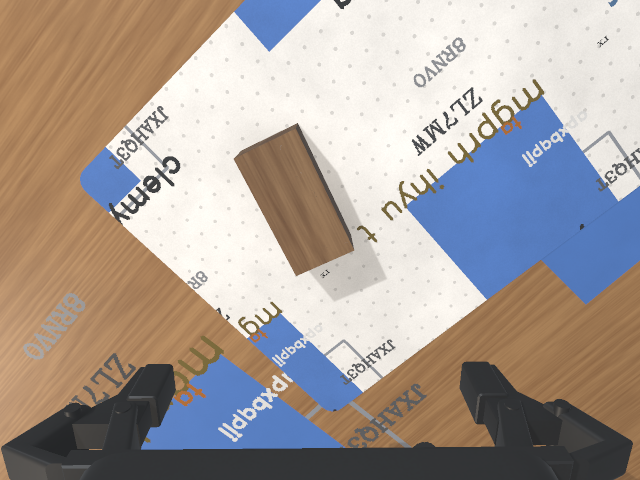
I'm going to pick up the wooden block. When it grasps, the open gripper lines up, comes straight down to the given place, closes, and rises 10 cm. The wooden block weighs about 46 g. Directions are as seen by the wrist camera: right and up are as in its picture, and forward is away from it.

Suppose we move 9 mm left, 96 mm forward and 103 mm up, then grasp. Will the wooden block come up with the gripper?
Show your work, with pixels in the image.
Open fingertips: (209, 142) and (392, 141)
Their height above the table: 11 mm
Way in: clear.
The fingers overlap it by 17 mm from their tips.
They meet a corner or a slope.
That's too steep for friction to hold.
Answer: No.

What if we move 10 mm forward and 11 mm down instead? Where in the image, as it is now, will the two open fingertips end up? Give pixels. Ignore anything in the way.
(183, 400) and (452, 398)

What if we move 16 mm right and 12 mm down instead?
(220, 413) and (505, 410)

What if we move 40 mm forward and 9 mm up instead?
(202, 331) and (433, 329)

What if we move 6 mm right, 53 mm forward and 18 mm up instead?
(223, 306) and (440, 305)

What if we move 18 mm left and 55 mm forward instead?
(172, 344) and (388, 342)

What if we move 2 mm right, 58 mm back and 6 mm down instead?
(110, 474) and (541, 470)
